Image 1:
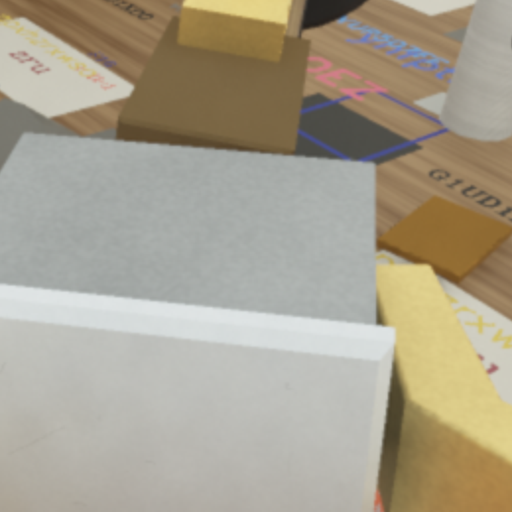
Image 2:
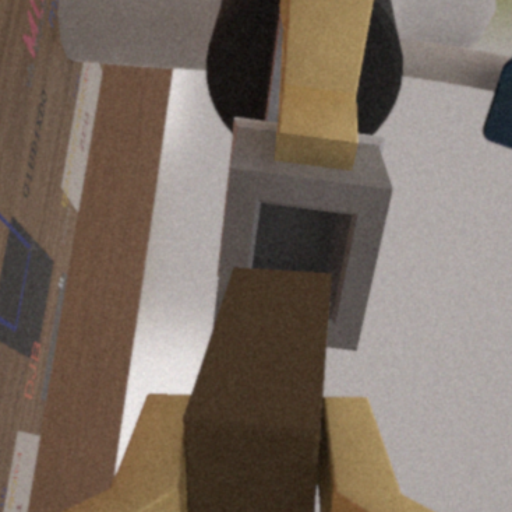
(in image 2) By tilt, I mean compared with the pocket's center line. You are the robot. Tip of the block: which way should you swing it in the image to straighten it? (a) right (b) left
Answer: b
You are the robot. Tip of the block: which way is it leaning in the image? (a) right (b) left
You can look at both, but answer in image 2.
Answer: a
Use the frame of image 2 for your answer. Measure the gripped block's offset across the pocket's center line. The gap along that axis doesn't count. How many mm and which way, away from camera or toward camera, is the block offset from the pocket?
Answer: 2.5 mm away from the camera.
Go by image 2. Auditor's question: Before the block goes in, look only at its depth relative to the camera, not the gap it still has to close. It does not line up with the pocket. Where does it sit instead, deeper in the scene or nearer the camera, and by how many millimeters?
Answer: Deeper in the scene, 2.5 mm
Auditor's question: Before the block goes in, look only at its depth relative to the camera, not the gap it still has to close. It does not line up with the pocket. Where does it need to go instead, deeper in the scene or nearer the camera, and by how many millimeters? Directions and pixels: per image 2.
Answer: Nearer the camera, 2.5 mm
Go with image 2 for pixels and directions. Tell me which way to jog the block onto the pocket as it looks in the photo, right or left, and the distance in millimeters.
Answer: Right, 3.6 millimeters
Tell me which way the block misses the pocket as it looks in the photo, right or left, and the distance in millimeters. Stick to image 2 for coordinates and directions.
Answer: Left, 3.6 millimeters
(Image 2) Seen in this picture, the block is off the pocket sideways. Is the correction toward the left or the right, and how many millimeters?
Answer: Toward the right, 3.6 mm
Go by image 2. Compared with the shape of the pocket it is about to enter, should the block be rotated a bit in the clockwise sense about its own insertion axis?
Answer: Yes
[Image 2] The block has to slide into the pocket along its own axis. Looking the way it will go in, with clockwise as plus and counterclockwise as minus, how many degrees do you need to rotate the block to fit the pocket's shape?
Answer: +6°
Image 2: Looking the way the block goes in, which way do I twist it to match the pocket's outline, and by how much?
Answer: Clockwise, 6°
